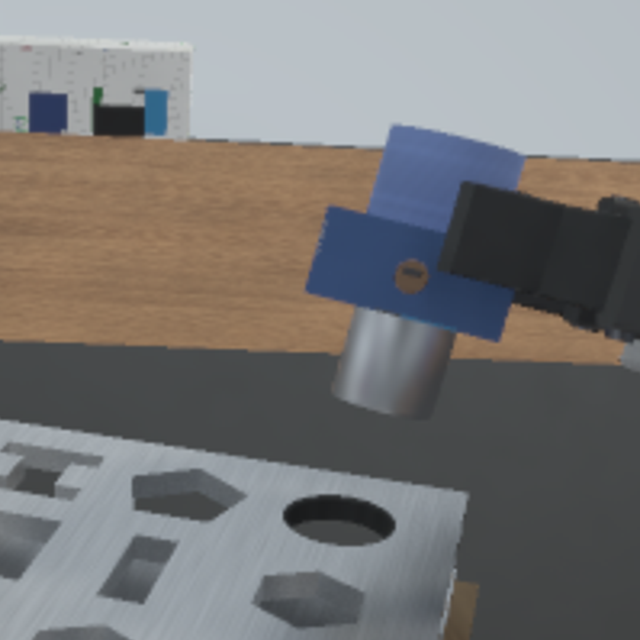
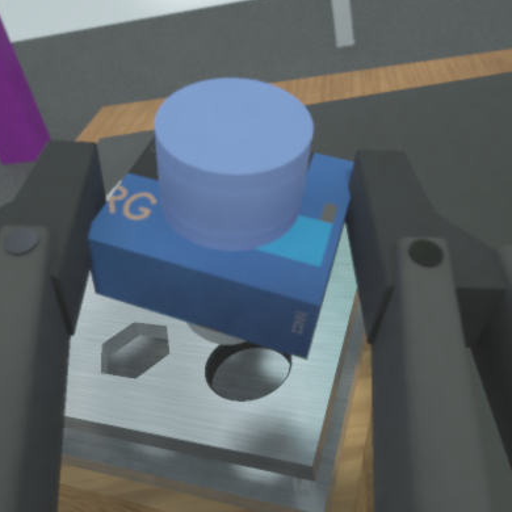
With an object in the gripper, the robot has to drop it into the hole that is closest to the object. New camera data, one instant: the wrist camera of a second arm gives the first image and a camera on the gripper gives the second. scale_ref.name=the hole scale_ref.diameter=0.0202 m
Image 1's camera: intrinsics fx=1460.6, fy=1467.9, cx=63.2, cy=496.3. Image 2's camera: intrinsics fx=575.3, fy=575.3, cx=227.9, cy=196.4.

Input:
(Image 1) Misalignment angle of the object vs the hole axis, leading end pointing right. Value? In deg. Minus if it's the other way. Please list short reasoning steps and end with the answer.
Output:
Leading end at [380, 406]
30 mm back along its center line: [426, 247]
If it were straight, that would be at [399, 249]
The difference has a component of 27.5 px right
At about 5.71 px/mm, that's 27.5 / 5.71 = 4.8 mm
Its top leans asin(4.8 / 30) = 9° that way, so its leading end points left
Answer: -9
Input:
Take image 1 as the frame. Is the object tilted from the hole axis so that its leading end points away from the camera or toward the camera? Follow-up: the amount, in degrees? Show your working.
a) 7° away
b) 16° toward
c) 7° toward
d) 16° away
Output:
If it were straight, the object would be seen about 68° from end-on
It's seen about 84° from end-on
Its top leans 84 - 68 = 16° away from the camera, so its leading end points toward the camera
Answer: b
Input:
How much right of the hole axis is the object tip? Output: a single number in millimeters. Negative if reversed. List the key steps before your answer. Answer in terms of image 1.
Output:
Leading end at [380, 406], hole at [339, 519]
Gap along the axis ≈ 23.6 mm
Pushed straight in, it lands at [366, 520]
Its miss has a component of 27.0 px right
Scale that way ≈ 5.28 px/mm
Offset = 27.0 / 5.28 = 5.1 mm
Answer: +5.1
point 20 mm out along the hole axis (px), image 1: [350, 424]
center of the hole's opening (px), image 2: [247, 364]
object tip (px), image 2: [226, 307]
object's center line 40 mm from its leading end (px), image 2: [232, 166]
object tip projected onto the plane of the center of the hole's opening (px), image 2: [247, 381]
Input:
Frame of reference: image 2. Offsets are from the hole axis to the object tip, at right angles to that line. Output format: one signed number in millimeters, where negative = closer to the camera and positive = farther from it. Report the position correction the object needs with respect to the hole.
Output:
5.1
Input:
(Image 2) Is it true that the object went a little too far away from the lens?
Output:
No
